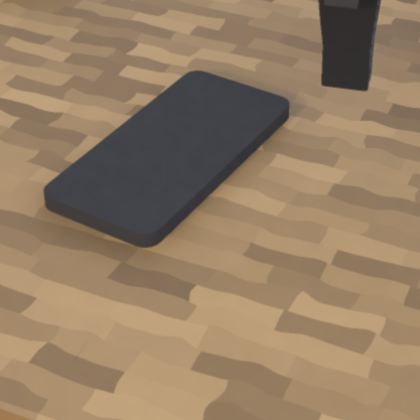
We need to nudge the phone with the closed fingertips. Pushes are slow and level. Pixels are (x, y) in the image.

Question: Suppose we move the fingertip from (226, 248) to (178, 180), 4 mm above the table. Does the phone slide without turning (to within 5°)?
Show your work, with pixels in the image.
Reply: In the image, it goes mostly up.
The center of mass is at (174, 150).
The push's line passes left of the center of mass.
Pushing up, left of the center of mass, turns it clockwise.
Answer: No
